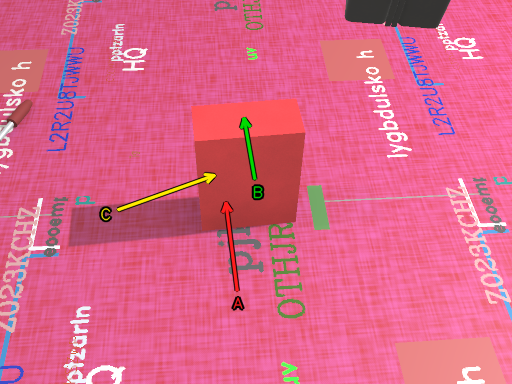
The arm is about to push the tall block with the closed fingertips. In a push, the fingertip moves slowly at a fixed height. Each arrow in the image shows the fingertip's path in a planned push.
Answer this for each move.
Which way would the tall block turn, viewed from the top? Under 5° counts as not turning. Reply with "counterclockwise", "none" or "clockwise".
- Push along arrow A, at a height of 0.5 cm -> clockwise
